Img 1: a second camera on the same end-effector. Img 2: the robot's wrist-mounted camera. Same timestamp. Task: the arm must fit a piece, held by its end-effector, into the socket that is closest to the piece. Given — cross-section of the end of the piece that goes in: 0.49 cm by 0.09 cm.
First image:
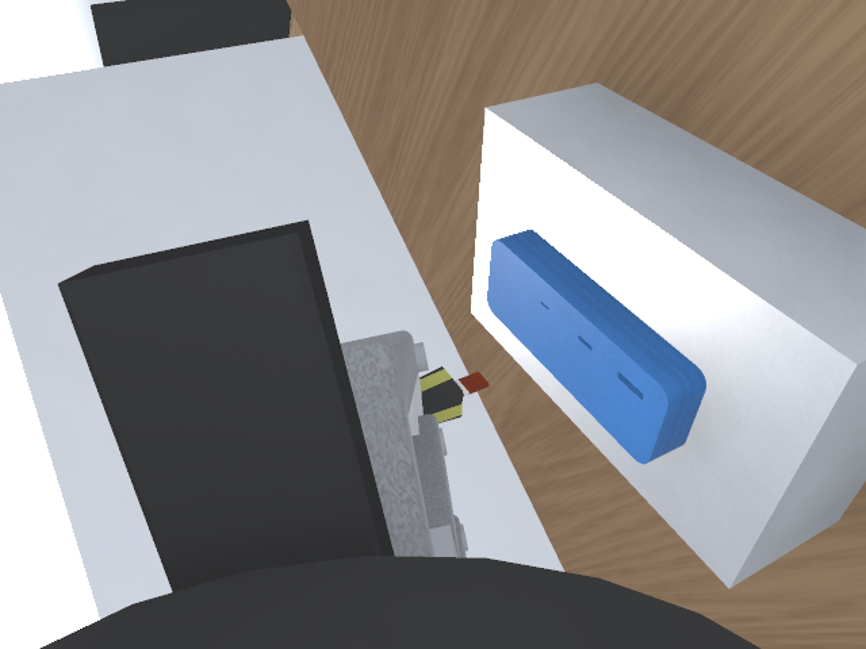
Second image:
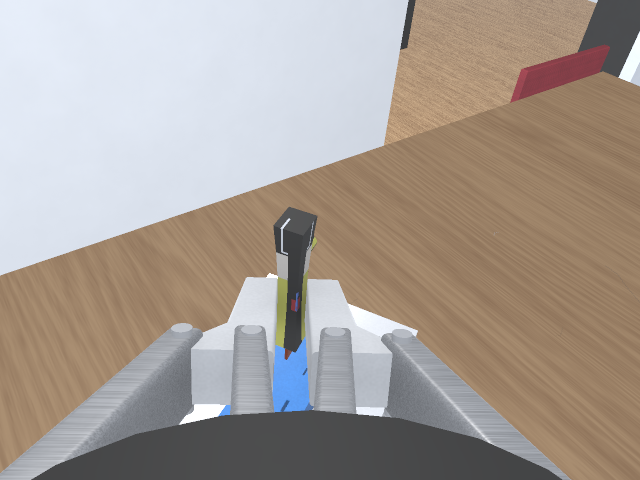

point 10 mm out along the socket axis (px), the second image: [285, 389]
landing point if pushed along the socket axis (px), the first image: [581, 340]

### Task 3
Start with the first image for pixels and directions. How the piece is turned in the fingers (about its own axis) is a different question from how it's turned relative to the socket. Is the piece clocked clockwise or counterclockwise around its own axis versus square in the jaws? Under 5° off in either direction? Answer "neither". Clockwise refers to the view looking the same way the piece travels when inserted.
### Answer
clockwise
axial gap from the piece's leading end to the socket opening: 28 mm
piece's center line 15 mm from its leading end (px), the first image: [426, 401]
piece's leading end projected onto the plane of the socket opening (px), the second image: [286, 403]

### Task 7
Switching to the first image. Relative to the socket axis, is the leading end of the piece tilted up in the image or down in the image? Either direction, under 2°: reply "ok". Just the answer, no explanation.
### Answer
ok
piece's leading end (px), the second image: [288, 354]

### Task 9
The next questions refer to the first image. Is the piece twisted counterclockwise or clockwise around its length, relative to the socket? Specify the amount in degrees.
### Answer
counterclockwise, 2°
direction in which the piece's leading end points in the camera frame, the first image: [0.87, -0.31, 0.38]
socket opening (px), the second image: [284, 405]
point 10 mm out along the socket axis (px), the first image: [551, 356]

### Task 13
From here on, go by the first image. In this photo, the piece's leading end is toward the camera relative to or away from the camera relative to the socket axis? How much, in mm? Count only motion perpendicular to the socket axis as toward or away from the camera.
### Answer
away, 1 mm

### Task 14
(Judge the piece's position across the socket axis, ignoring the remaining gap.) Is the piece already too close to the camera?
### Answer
No

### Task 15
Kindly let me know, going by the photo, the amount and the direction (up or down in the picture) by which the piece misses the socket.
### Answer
Up, 1 mm

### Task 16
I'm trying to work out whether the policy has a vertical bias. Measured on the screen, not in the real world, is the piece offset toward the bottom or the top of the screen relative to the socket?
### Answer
Top
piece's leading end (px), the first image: [483, 378]
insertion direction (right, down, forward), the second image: [-0.07, 0.75, 0.65]
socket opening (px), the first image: [584, 343]
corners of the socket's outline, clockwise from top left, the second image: [286, 399], [289, 400], [282, 412], [280, 410]

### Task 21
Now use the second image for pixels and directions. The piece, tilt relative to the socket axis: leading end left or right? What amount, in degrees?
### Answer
0°
